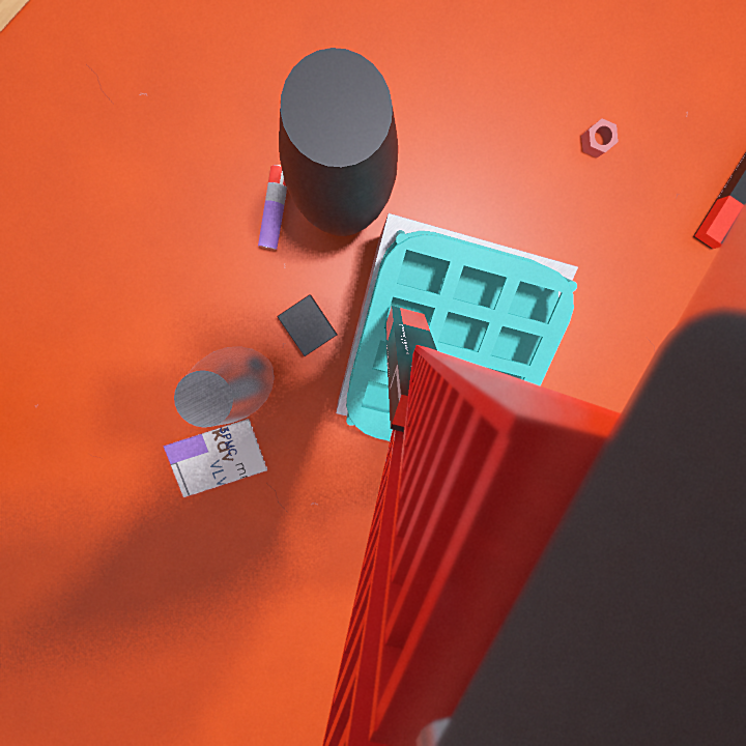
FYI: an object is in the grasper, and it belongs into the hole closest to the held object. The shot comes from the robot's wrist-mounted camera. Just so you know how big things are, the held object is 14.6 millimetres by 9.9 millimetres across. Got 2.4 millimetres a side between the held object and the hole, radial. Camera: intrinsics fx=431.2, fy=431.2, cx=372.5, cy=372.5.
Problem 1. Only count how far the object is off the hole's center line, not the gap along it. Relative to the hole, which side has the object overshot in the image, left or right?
Left
